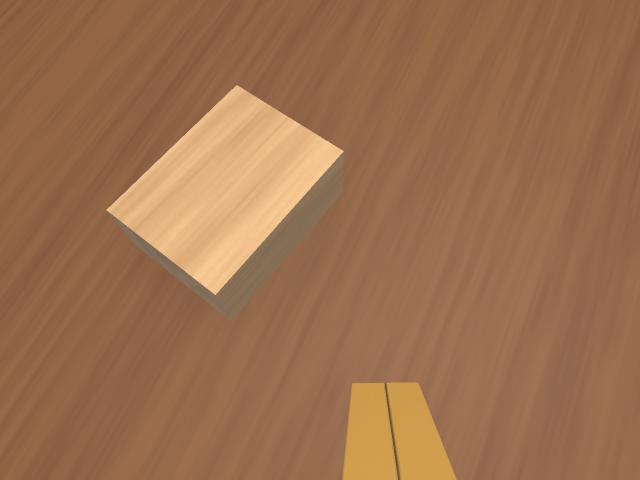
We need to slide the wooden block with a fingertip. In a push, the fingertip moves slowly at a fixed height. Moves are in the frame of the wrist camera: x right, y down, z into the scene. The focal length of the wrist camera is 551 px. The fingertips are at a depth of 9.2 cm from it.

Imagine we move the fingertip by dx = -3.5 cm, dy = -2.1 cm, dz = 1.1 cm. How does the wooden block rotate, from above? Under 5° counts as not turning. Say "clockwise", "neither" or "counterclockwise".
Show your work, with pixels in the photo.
The push goes from [384, 399] to [188, 268].
In the photo, it goes mostly left.
The center of mass is at [234, 200]. Projected to the push's height, it's at [231, 191].
The push's line passes below the center of mass.
Pushing left, below the center of mass, turns it clockwise.
Answer: clockwise

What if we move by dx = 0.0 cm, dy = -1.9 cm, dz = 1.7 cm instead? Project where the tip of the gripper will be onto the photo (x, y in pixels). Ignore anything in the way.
[374, 278]

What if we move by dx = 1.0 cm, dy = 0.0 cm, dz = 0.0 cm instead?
[445, 399]
